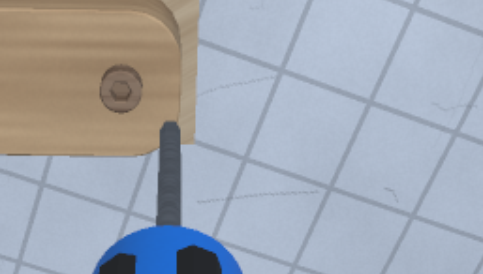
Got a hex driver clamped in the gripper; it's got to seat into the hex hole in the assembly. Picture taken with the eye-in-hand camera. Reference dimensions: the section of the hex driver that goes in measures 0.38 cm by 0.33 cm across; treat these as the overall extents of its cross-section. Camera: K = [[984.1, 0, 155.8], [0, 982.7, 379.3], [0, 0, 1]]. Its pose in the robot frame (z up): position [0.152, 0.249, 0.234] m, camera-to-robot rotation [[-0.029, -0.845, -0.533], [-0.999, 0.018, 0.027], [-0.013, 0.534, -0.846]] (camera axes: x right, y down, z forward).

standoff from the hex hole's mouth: 2.54 cm
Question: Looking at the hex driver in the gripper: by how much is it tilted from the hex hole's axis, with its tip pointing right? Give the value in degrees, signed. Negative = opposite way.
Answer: 0
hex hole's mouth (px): (120, 92)
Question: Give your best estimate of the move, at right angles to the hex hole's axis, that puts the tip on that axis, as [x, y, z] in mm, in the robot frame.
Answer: [-0.3, 10.3, 0.0]
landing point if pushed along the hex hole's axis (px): (170, 90)
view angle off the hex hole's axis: 16 degrees
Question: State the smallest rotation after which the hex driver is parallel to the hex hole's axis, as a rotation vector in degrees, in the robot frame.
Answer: [0, 1, 0]
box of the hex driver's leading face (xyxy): [160, 120, 180, 137]
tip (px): (170, 129)
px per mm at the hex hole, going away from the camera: 4.8
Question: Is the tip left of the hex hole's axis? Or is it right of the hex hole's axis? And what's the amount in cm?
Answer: right, 1.02 cm
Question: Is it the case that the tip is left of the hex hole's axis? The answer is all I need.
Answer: no
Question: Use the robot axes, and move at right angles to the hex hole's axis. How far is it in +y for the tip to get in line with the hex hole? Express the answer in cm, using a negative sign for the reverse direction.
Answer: 1.03
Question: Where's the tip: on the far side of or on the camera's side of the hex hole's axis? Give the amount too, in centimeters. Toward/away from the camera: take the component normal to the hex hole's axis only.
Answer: camera's side, 0.14 cm
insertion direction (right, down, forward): [0.01, -0.53, 0.85]
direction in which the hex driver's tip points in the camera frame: [0.02, -0.55, 0.84]
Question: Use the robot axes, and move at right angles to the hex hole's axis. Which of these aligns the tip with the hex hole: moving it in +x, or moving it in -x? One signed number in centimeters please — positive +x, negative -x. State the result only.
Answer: -0.03
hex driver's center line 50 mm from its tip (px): (168, 246)
